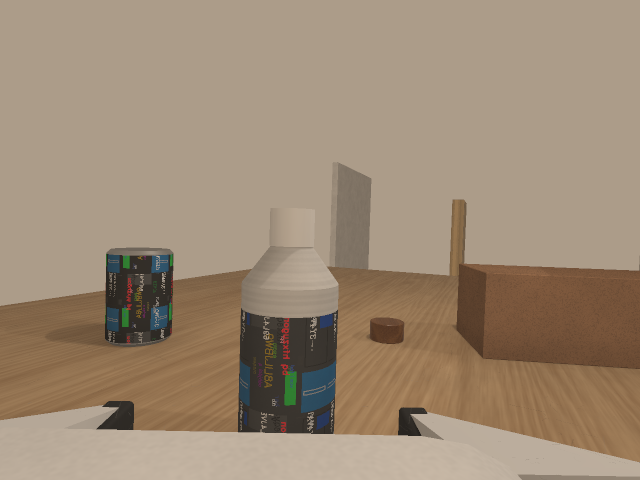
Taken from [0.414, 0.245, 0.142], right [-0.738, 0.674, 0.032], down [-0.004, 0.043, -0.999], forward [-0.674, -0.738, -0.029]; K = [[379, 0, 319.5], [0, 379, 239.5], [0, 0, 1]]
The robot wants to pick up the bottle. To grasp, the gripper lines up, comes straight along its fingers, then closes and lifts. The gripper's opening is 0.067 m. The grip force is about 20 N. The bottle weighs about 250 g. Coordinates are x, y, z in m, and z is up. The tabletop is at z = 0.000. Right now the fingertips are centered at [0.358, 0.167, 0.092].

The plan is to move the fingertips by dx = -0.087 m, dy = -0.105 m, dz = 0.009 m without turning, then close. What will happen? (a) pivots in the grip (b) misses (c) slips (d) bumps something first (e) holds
e
